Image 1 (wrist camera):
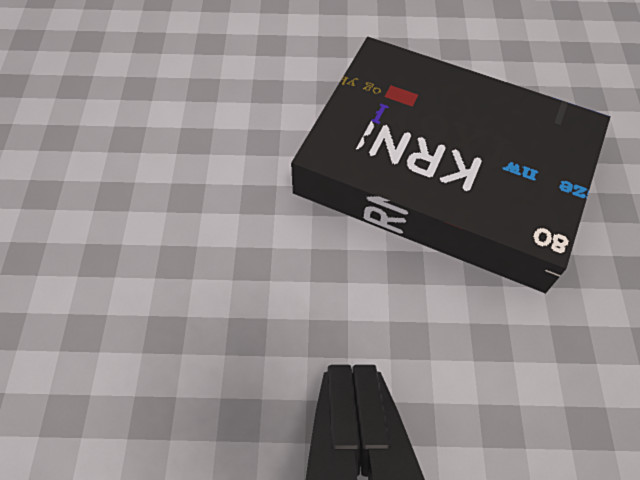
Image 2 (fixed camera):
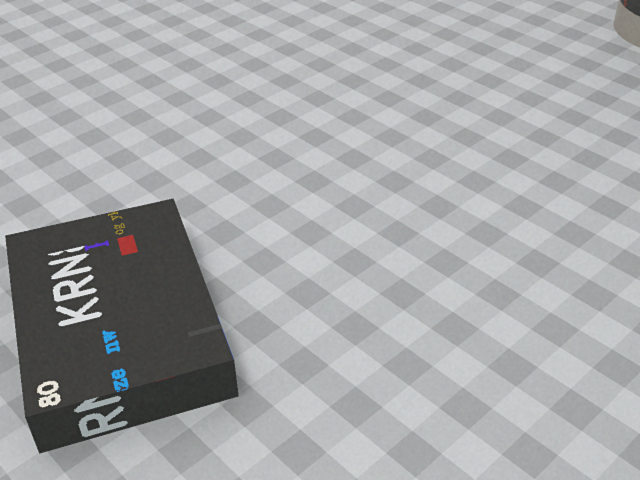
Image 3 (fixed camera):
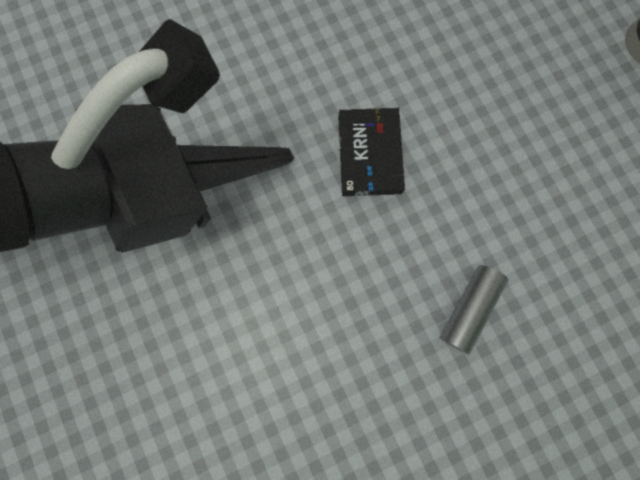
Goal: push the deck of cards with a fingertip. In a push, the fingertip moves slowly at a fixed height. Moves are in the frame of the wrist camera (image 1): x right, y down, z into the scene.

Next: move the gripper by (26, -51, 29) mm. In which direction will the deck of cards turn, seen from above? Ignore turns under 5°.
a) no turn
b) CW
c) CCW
a
